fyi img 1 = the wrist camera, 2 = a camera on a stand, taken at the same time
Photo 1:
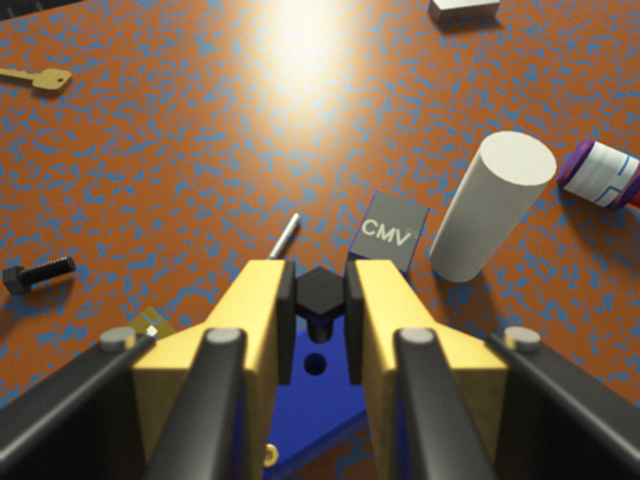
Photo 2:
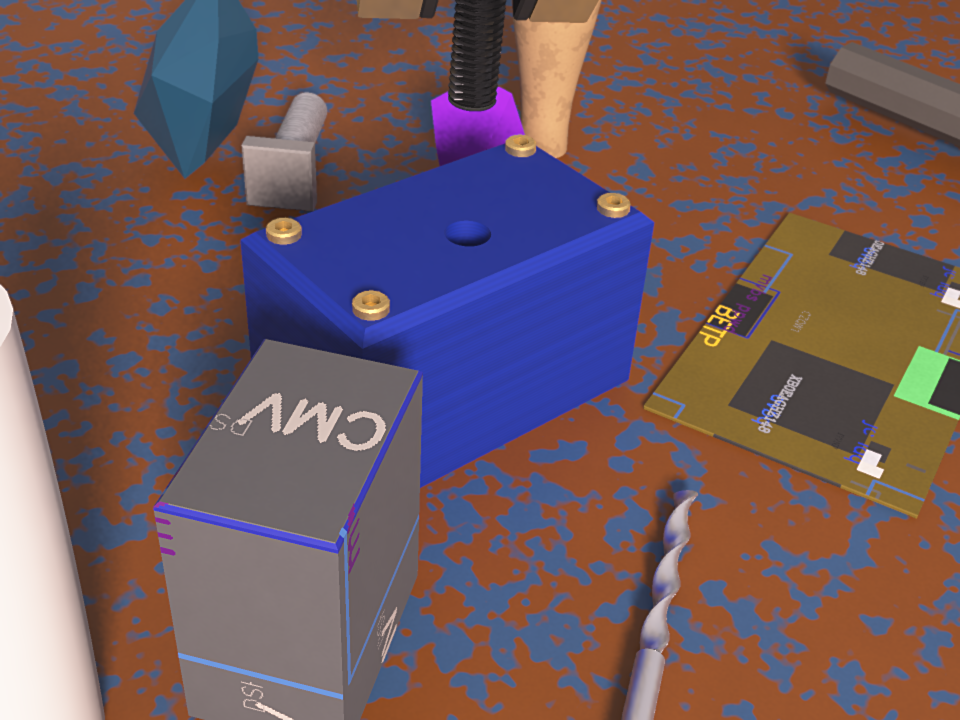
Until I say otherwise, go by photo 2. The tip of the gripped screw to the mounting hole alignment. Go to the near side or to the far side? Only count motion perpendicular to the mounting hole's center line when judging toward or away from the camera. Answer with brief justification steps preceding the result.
Photo 2: tip at x=471, y=101, mounting hole at x=467, y=233
Photo 1: tip at x=320, y=331, mounting hole at x=315, y=364
Let g be the gap along the axis, d the offset away from photo 2's camera, and s the offset to the right in photo 2
s ≈ -0.4 mm
In photo 2 it looks 21.0 mm out along the axis: 0.84 g + 0.55 d = 21.0
In photo 1 it looks 9.3 mm out along the axis: 0.29 g - 0.96 d + 0.08 s = 9.3
Solving: g = 26.2 mm, d = -1.8 mm
=> Far side
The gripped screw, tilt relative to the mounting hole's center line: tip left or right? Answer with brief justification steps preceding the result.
Tip at x=471, y=101
10 mm back along its center line: x=477, y=42
If it were straight, that would be at x=474, y=42
The difference has a component of 2.3 px right
At about 6.47 px/mm, that's 2.3 / 6.47 = 0.4 mm
Its top leans asin(0.4 / 10) = 2° that way, so its tip points left
=> Left
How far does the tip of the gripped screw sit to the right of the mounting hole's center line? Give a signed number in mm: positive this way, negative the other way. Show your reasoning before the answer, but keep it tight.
Tip at x=471, y=101, mounting hole at x=467, y=233
Gap along the axis ≈ 26.3 mm
Pushed straight in, it lands at x=464, y=239
Its miss has a component of 2.5 px left
Scale that way ≈ 5.76 px/mm
Offset = 2.5 / 5.76 = 0.4 mm
=> -0.4
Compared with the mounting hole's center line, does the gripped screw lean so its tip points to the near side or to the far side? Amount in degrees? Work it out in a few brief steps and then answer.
If it were straight, the gripped screw would be seen about 63° from end-on
It's seen about 64° from end-on
Its top leans 64 - 63 = 1° to the far side, so its tip points to the near side
=> 1° to the near side
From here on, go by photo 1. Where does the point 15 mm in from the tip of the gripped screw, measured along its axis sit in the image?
x=320, y=311
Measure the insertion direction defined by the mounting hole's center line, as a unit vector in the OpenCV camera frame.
[-0.04, 0.54, 0.84]
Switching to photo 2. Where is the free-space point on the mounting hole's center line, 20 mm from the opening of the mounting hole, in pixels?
x=473, y=130
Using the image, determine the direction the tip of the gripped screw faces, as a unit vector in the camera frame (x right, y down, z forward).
[-0.09, 0.78, 0.62]
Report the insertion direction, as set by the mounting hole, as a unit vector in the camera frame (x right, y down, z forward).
[-0.05, 0.77, 0.63]
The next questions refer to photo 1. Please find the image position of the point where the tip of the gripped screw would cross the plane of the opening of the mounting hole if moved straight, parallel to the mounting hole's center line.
x=317, y=359
